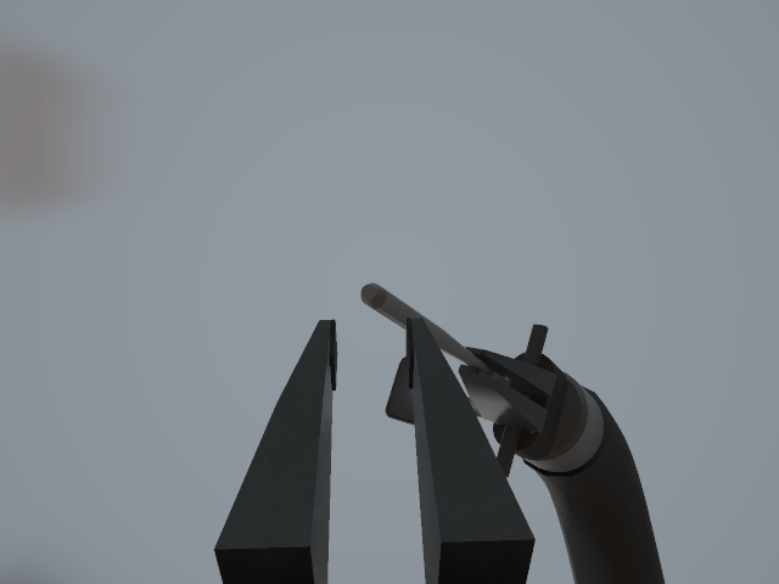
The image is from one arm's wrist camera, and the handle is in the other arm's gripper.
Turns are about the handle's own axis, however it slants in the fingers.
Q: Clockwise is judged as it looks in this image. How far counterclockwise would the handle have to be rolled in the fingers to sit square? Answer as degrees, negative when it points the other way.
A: 20.0

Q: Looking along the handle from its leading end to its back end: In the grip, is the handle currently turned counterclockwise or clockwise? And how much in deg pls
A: clockwise, 20.0 degrees

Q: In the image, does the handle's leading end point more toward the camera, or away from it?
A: toward

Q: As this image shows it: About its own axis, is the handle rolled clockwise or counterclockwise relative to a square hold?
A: clockwise

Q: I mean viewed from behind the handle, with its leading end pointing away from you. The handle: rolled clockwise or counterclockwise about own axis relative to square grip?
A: counterclockwise
